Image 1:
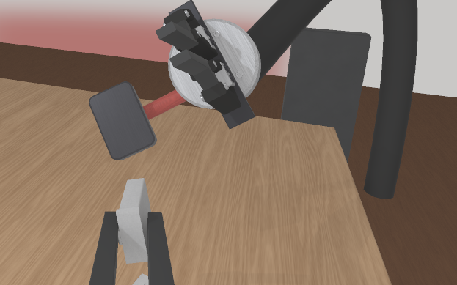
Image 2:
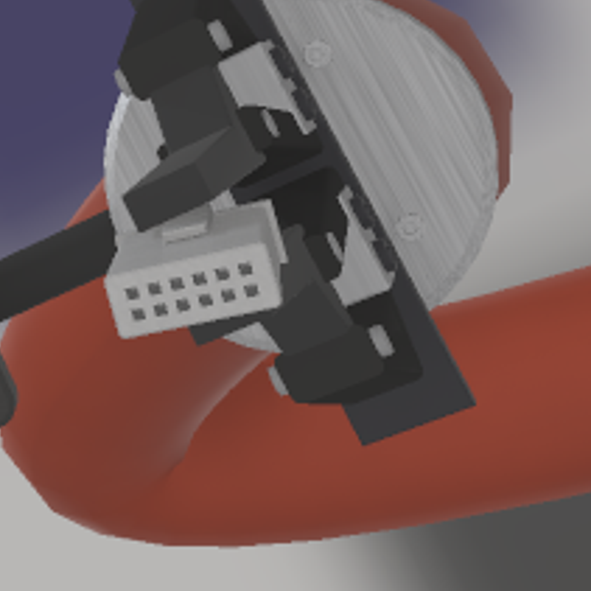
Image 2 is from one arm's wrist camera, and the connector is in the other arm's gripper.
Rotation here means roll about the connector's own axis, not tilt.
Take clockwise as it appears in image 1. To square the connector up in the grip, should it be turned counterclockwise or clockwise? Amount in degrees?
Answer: clockwise, 12°
